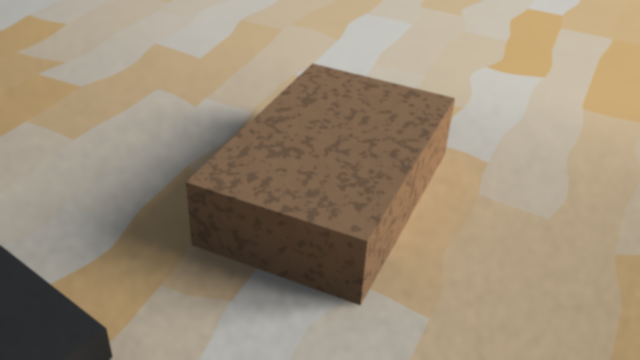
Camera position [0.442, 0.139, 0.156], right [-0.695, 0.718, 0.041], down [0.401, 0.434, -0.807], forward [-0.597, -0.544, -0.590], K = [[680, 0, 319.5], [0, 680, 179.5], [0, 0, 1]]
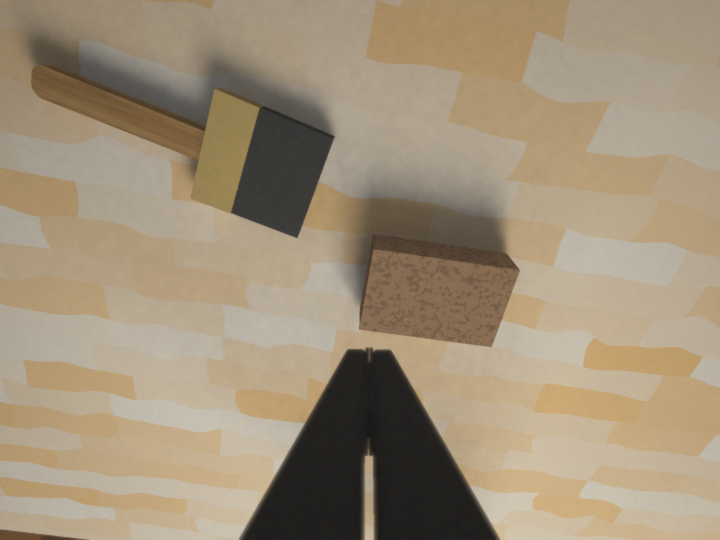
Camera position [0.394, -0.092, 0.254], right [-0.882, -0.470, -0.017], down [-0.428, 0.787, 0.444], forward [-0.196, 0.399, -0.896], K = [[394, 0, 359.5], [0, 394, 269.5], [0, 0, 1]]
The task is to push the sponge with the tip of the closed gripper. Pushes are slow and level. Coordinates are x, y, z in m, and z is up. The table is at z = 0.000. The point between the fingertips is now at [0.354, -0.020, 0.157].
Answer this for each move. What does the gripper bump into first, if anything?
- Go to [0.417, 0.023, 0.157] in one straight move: Nothing
